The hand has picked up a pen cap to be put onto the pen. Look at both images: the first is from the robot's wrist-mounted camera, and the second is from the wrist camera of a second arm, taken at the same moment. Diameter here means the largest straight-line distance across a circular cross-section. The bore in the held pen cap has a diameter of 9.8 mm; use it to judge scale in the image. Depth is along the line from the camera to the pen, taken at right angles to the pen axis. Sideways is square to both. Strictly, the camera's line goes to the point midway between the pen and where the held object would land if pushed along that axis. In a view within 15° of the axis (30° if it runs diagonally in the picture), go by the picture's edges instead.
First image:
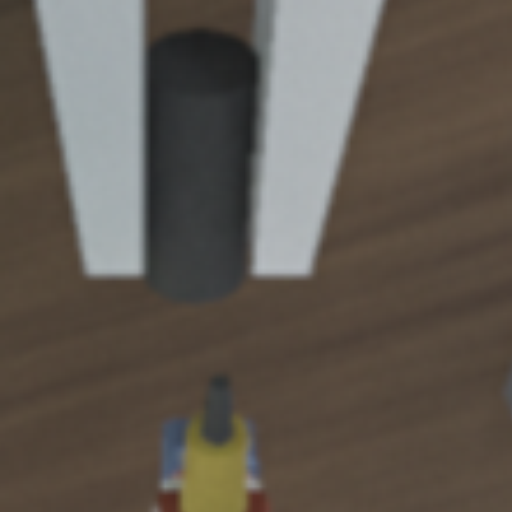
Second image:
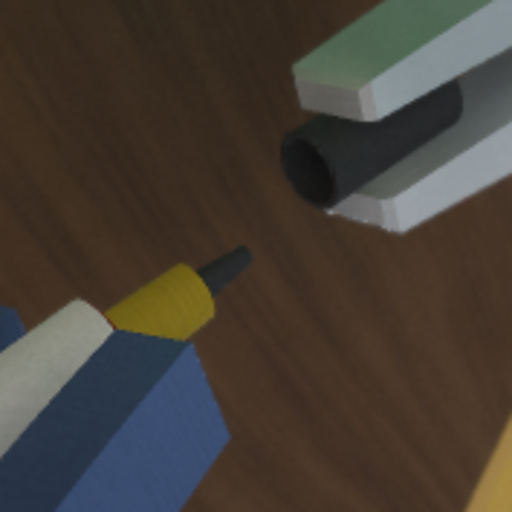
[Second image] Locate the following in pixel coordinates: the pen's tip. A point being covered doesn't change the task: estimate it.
(246, 254)
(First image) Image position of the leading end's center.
(193, 269)
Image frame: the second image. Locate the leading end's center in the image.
(307, 171)
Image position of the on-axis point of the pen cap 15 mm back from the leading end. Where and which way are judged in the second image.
(378, 127)
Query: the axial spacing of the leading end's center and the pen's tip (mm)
16
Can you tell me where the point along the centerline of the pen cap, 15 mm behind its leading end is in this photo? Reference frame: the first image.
(197, 165)
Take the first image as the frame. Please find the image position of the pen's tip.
(220, 381)
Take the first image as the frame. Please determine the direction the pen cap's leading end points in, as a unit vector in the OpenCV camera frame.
[0.00, 0.74, 0.68]
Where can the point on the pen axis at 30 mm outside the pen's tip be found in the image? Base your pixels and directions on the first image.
(231, 186)
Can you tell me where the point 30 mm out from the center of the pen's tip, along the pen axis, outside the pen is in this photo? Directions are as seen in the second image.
(392, 153)
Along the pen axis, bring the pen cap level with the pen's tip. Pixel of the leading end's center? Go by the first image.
(190, 364)
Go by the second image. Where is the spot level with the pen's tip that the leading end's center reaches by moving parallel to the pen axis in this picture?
(226, 225)
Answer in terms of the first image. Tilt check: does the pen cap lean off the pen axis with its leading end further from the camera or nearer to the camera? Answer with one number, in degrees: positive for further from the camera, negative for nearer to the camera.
0
